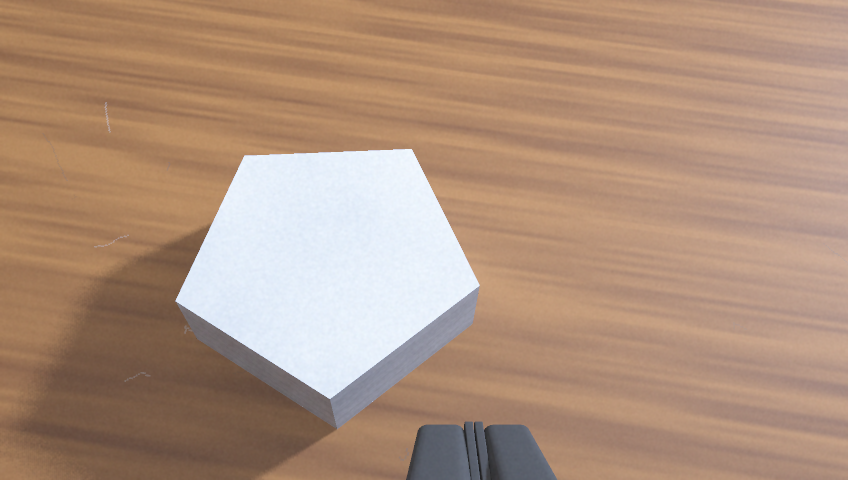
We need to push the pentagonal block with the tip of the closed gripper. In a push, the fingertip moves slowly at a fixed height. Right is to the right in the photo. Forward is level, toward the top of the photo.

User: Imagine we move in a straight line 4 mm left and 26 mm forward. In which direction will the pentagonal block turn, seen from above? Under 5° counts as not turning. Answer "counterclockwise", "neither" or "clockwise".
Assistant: counterclockwise

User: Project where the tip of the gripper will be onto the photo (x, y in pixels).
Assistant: (442, 298)

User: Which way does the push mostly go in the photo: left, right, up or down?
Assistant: up

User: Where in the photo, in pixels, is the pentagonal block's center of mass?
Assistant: (332, 272)

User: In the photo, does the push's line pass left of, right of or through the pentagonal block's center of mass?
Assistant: Right of it

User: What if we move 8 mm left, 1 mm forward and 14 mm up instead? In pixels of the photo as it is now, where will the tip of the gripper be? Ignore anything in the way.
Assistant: (423, 419)
